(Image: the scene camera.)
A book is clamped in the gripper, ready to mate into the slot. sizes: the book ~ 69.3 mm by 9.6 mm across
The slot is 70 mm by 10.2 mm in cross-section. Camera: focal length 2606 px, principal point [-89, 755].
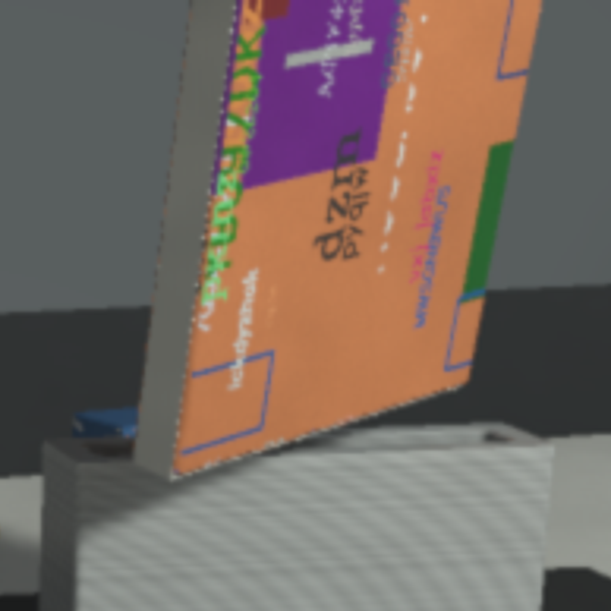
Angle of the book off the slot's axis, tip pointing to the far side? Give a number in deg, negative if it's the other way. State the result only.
12
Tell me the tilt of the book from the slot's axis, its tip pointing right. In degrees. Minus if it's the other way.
-6
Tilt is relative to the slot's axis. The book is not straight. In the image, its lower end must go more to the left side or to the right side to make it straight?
right
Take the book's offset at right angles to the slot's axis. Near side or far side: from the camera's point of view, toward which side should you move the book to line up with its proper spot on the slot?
Far side
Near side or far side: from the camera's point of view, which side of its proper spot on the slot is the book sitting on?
Near side
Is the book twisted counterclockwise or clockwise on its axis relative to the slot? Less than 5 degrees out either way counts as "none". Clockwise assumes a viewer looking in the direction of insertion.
Counterclockwise
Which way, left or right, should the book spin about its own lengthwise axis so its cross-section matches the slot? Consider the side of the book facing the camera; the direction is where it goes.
Left
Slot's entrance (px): [299, 442]
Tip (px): [306, 421]
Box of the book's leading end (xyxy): [135, 370, 463, 479]
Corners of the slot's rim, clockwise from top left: [80, 443], [487, 429], [515, 440], [99, 456]
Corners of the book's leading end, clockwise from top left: [135, 461], [425, 370], [463, 385], [173, 479]
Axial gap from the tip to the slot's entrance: 5.9 mm
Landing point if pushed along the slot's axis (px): [304, 459]
